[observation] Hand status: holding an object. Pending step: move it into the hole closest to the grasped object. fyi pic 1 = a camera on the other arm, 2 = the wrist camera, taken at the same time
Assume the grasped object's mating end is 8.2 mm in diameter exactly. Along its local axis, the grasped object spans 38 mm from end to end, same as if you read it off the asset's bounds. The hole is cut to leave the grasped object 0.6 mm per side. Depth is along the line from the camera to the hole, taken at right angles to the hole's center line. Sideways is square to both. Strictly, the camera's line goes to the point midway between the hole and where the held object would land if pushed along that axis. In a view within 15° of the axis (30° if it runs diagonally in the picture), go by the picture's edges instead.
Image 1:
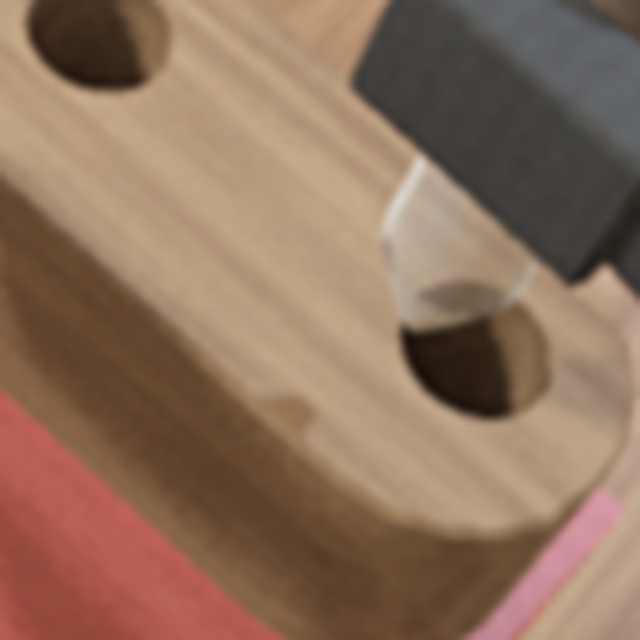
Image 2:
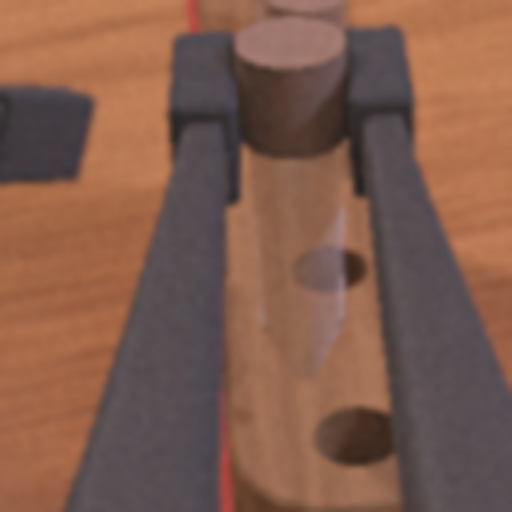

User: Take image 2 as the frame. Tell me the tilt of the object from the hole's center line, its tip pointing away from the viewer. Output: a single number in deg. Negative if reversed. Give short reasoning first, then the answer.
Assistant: Tip at x=305, y=374
30 mm back along its center line: x=293, y=120
If it were straight, that would be at x=300, y=120
The difference has a component of 0.0 px away from the viewer
At about 5.46 px/mm, that's 0.0 / 5.46 = 0.0 mm
Its tail end leans asin(0.0 / 30) = 0° that way
Final answer: 0
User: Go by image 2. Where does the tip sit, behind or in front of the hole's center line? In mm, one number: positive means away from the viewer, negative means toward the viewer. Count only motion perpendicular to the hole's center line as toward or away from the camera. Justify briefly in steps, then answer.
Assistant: Image 2: tip at x=305, y=374, hole at x=358, y=435
Image 1: tip at x=416, y=313, hole at x=476, y=349
Let g be the gap along the axis, d the offset away from image 2's camera, and s the offset to the right in image 2
s ≈ -5.3 mm
In image 2 it looks 6.3 mm out along the axis: 0.75 g + 0.66 d + 0.01 s = 6.3
In image 1 it looks -3.8 mm across the axis (right is positive): -0.97 d + 0.24 s = -3.8
Solving: g = 6.2 mm, d = 2.6 mm
Final answer: 2.6
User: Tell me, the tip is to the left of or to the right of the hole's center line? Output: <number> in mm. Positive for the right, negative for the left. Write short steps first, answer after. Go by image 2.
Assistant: Tip at x=305, y=374, hole at x=358, y=435
Gap along the axis ≈ 6.2 mm
Pushed straight in, it lands at x=306, y=421
Its miss has a component of 52.1 px to the left
Scale that way ≈ 9.8 px/mm
Offset = 52.1 / 9.8 = 5.3 mm
Final answer: -5.3
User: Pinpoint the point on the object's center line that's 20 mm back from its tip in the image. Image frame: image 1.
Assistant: x=532, y=125
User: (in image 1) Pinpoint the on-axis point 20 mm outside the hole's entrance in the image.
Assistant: x=597, y=169
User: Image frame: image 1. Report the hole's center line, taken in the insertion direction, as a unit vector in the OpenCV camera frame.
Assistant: [-0.14, 0.54, 0.83]
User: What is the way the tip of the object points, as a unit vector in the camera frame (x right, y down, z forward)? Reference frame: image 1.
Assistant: [-0.12, 0.53, 0.84]
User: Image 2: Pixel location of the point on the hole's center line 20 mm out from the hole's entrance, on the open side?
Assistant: x=358, y=278
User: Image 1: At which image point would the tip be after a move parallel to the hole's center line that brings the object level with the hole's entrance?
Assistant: x=383, y=366
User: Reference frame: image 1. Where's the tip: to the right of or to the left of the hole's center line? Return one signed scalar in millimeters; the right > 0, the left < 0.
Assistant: -3.9
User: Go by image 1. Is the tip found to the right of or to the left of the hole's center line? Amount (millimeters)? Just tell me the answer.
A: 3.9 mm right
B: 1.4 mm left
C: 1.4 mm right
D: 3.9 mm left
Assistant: D
